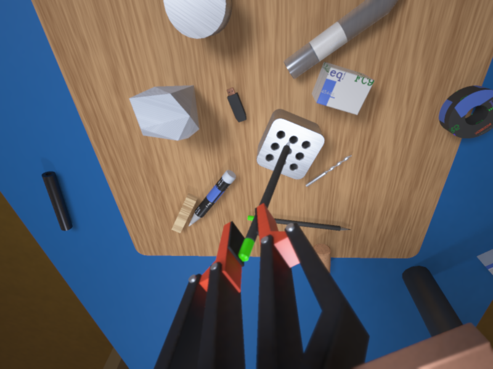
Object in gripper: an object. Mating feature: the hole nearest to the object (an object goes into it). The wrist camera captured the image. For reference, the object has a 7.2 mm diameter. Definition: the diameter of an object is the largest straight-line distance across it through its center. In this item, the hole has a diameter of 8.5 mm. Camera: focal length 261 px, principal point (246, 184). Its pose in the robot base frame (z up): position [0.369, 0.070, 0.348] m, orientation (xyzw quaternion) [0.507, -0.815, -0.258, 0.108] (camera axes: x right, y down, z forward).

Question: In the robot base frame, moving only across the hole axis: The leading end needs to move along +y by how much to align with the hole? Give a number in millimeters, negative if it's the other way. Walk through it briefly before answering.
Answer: Move right ≈ 3.8 mm, along [-0.25, -0.97, 0.00]
Move to the far side ≈ 3.1 mm, along [-0.97, 0.25, 0.00]
y: 3.8 × -0.97 + 3.1 × 0.25 = -2.9 mm
Answer: -2.9
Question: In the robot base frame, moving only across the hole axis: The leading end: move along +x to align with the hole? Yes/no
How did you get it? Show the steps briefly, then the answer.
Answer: Move right ≈ 3.8 mm, along [-0.25, -0.97, 0.00]
Move to the far side ≈ 3.1 mm, along [-0.97, 0.25, 0.00]
x: 3.8 × -0.25 + 3.1 × -0.97 = -4.0 mm
Answer: no
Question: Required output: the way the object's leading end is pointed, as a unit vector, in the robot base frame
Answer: [0.02, -0.28, -0.96]
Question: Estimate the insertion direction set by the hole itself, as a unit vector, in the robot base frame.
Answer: [0.00, 0.00, -1.00]
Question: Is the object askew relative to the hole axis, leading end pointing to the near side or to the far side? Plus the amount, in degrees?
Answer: near side, 5°
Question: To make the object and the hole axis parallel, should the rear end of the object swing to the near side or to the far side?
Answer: near side
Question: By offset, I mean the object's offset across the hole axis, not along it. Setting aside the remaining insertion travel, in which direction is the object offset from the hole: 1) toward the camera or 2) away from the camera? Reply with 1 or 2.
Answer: 1
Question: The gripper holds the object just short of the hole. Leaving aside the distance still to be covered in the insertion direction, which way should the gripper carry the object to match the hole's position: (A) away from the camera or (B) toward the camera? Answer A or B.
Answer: A
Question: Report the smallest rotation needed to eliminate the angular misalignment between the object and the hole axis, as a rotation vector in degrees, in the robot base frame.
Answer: [16, 1, 0]
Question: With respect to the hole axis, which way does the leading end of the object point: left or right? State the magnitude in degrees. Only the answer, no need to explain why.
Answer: right, 15°
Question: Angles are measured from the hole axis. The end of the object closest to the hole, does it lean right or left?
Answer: It leans right.
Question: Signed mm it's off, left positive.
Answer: 3.8 mm
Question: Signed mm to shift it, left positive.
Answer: -3.8 mm
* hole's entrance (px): (293, 139)
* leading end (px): (289, 140)
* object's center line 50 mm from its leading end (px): (278, 168)
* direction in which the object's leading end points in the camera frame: [0.32, -0.63, 0.71]
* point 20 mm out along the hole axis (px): (294, 147)
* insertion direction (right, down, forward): [0.09, -0.53, 0.84]
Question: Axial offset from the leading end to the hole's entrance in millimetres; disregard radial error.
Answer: Unclear at this size: probably 0 to 26 mm. A closer look would settle it.
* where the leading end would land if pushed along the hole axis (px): (289, 137)
